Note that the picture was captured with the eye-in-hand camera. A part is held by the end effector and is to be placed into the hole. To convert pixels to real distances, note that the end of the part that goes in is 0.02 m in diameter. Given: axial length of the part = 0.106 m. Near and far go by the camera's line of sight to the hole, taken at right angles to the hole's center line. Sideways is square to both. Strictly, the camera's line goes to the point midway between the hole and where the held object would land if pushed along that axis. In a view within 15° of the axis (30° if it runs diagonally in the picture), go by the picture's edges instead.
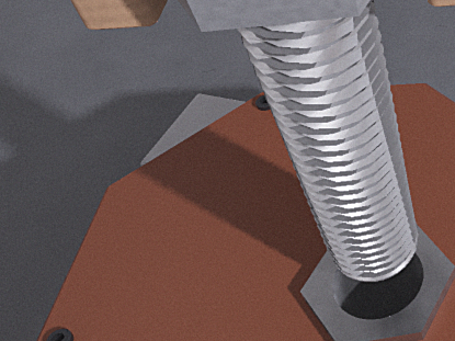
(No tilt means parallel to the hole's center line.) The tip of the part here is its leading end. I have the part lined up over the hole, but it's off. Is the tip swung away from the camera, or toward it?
Away from the camera.
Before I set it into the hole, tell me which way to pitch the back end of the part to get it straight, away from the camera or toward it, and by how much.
Away from the camera by 11°
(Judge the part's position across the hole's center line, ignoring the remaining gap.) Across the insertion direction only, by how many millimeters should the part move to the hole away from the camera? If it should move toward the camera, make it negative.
-4.0 mm
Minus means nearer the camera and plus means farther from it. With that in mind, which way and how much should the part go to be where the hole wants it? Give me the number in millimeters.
-4.0 mm
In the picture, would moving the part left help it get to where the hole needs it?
Yes
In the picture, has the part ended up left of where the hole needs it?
No
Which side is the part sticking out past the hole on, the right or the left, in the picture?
right
